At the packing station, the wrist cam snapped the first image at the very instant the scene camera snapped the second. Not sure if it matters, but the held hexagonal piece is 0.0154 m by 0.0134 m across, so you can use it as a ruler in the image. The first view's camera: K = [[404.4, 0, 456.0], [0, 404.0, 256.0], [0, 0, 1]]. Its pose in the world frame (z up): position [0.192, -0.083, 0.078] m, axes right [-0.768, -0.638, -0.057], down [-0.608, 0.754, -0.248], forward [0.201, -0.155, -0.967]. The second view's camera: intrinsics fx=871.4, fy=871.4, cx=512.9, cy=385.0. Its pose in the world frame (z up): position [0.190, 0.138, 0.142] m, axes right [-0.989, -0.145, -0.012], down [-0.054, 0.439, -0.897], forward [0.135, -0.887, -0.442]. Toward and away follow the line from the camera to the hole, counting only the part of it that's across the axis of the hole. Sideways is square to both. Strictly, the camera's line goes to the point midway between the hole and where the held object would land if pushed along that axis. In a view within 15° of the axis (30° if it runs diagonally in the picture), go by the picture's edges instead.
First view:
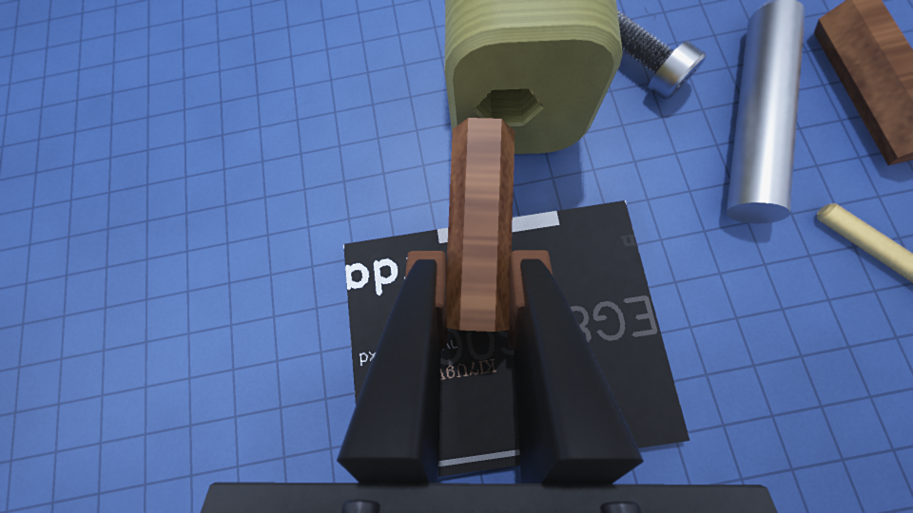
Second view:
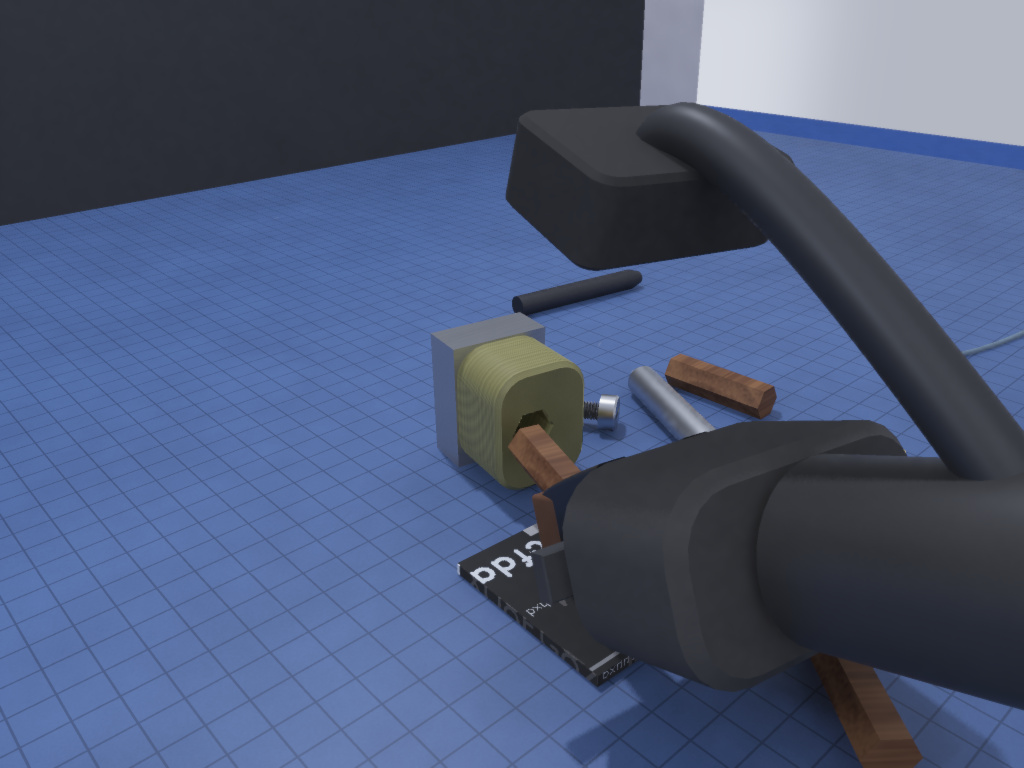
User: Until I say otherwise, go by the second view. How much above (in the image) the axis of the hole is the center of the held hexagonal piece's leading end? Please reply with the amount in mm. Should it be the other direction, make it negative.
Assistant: -4.5
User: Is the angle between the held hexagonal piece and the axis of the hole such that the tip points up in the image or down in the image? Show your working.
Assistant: Tip at (526, 441)
20 mm back along its center line: (555, 475)
If it were straight, that would be at (558, 467)
The difference has a component of 8.3 px down in the image
At about 2.98 px/mm, that's 8.3 / 2.98 = 2.8 mm
Its tail end leans asin(2.8 / 20) = 8° that way, so its tip points up in the image
So: up
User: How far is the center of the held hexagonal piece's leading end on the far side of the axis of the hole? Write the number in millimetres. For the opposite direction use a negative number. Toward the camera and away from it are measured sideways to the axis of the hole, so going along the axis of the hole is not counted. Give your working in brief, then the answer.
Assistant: The second view: tip at (526, 441), hole at (533, 430)
The first view: tip at (483, 130), hole at (508, 109)
Let g be the gap along the axis, d the offset away from the second view's camera, and s the offset downward in the second view
s ≈ 4.5 mm
In the second view it looks 0.6 mm out along the axis: 0.68 g + 0.74 d - 0.01 s = 0.6
In the first view it looks -6.2 mm across the axis (right is positive): 0.62 d - 0.79 s = -6.2
Solving: g = 5.6 mm, d = -4.3 mm
So: -4.3
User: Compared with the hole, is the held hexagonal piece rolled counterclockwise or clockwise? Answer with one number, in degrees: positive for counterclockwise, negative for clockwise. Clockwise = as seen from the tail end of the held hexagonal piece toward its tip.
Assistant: -2
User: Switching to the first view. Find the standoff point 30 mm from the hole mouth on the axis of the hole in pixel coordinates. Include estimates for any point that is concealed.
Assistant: (512, 222)
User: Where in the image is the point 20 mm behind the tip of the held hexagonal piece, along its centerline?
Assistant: (480, 209)
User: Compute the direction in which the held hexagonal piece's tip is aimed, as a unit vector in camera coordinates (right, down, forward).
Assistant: [0.04, -0.99, 0.10]
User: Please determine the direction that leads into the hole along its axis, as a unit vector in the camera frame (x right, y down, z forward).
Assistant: [0.00, -0.97, 0.25]
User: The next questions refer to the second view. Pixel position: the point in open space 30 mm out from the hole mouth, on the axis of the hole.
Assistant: (581, 467)
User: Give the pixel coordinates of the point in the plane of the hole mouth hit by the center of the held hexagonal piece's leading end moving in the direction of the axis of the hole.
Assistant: (518, 435)
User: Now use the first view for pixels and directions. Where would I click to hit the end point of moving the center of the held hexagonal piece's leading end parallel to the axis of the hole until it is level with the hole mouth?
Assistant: (483, 110)
